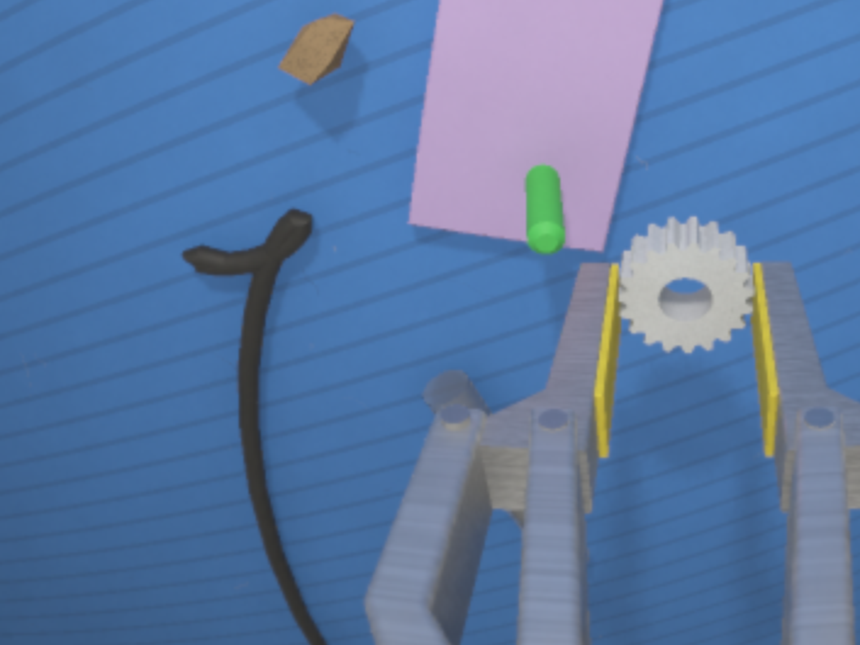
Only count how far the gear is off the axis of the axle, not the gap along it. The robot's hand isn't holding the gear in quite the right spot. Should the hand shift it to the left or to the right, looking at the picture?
It should shift it to the left.
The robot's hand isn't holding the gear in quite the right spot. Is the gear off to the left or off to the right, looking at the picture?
It's off to the right.
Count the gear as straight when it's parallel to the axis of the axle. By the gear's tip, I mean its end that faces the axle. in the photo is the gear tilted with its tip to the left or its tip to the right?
right
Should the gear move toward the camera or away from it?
toward
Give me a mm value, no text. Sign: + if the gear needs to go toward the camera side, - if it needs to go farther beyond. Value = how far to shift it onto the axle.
8.8
